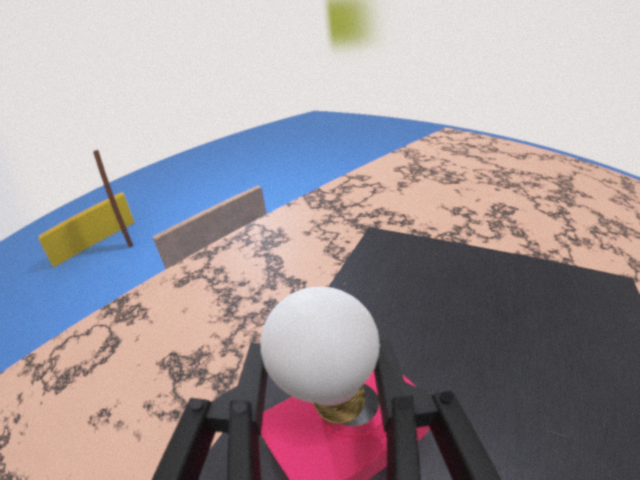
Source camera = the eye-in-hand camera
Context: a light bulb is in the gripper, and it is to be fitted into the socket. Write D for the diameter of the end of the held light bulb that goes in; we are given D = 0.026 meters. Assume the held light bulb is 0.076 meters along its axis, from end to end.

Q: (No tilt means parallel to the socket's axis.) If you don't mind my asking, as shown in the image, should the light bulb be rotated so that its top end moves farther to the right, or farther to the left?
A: Its top end should move 6° farther to the right.
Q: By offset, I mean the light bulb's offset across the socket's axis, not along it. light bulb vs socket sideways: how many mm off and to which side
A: 6.4 mm, left
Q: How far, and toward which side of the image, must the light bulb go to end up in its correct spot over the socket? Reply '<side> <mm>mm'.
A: right 6.4mm
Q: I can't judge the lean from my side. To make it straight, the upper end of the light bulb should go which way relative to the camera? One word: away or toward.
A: away
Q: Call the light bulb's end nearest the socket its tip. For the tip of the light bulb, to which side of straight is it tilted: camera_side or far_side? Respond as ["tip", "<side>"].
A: ["tip", "far_side"]
